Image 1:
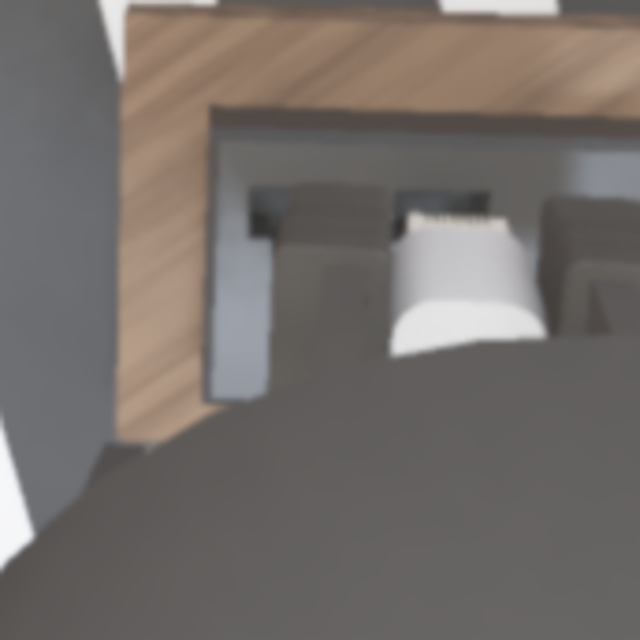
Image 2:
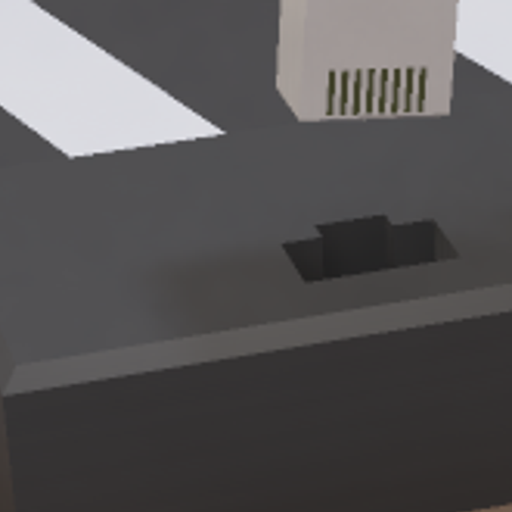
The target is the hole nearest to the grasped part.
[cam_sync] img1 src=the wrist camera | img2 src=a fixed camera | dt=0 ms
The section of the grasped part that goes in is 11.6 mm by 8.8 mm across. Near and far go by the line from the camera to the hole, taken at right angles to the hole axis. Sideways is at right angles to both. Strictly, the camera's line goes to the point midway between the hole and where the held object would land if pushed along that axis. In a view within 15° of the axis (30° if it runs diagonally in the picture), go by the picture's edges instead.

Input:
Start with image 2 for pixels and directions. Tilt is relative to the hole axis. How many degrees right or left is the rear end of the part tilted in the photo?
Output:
6.3° right.
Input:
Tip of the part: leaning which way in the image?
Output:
Left
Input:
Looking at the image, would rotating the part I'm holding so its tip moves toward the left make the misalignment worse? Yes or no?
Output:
Yes
